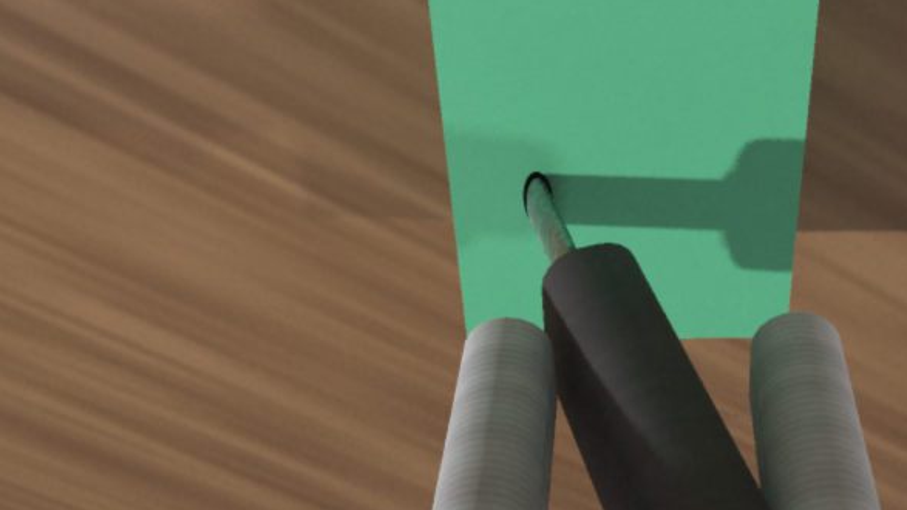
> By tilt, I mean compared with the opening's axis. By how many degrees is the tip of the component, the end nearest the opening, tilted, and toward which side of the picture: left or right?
19° to the left

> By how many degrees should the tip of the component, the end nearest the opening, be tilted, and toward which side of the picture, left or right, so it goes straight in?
19° to the right
